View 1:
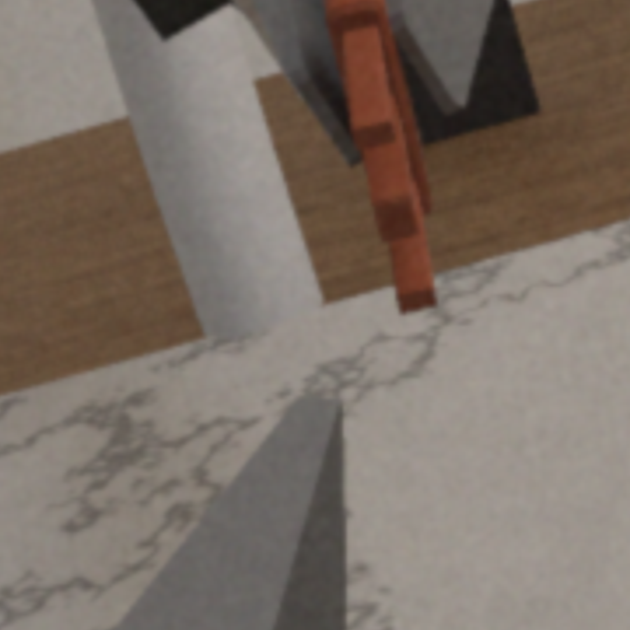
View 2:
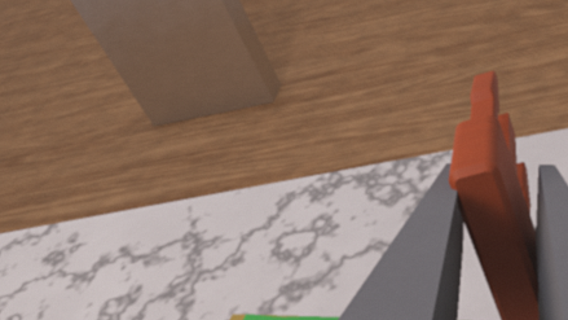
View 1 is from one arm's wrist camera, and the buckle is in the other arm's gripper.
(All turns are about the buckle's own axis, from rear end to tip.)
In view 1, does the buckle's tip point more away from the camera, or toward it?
toward
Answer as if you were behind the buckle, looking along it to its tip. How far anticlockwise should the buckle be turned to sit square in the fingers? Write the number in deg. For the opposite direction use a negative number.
-17
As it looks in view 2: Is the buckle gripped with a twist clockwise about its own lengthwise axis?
no
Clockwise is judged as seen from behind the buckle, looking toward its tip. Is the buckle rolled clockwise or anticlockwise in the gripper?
anticlockwise
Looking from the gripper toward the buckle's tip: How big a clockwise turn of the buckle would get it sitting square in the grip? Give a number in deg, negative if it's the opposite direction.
+17
